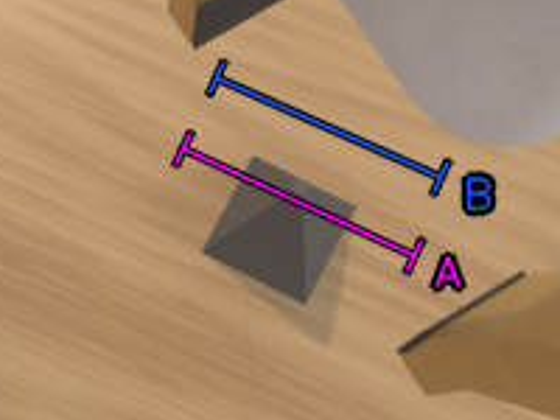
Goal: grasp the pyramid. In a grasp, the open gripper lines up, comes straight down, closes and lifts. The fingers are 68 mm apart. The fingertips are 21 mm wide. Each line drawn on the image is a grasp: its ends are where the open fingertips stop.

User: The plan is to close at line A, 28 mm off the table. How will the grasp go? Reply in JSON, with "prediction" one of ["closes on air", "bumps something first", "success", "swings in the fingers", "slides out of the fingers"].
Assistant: {"prediction": "success"}
